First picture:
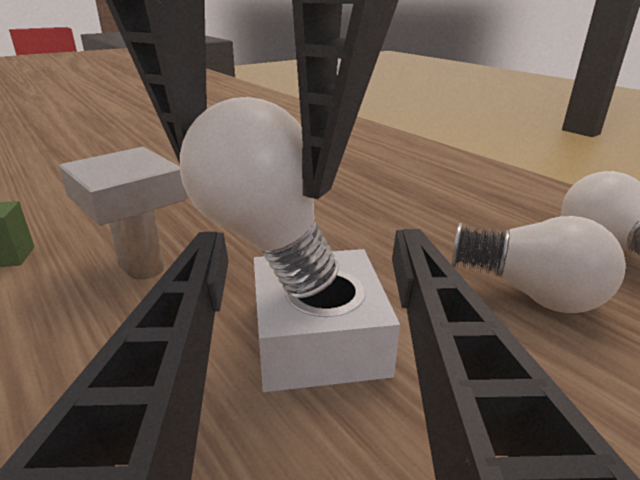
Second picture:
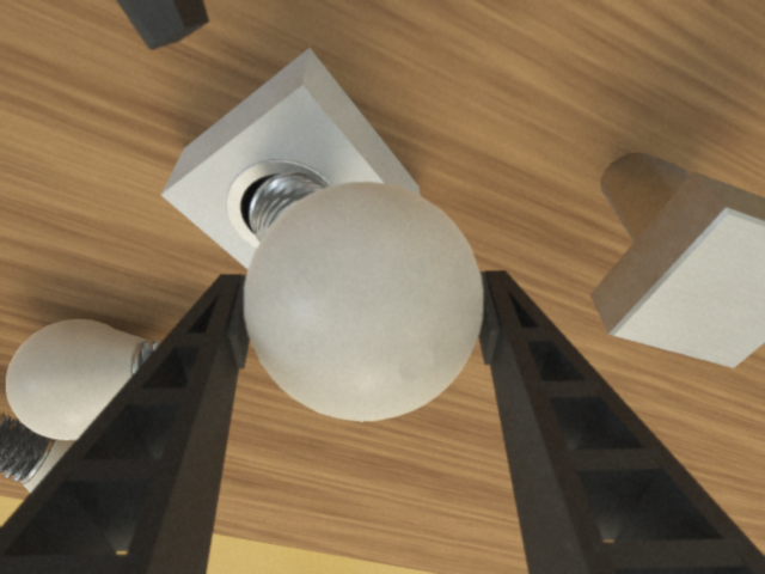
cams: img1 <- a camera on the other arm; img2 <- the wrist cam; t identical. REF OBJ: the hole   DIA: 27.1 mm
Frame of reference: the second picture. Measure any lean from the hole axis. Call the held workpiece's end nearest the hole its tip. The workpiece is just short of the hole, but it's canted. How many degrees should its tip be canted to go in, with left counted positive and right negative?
-18°

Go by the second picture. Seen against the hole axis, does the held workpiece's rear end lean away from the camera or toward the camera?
toward

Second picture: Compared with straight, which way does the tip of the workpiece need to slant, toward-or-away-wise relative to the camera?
Toward the camera

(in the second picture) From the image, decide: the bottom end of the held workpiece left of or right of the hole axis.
right

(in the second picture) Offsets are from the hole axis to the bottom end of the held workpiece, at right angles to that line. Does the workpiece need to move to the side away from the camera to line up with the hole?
Yes
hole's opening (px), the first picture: [325, 290]
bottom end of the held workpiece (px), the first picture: [312, 278]
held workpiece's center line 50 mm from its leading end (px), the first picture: [256, 180]
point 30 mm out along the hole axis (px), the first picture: [326, 230]
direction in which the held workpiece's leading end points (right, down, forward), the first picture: [0.42, 0.78, 0.46]
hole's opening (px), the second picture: [284, 212]
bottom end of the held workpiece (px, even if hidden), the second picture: [292, 212]
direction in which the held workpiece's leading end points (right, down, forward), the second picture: [-0.39, -0.43, 0.81]
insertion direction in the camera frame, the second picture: [-0.02, -0.66, 0.75]
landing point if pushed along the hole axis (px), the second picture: [294, 197]
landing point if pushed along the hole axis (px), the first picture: [312, 293]

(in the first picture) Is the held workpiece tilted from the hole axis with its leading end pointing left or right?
right
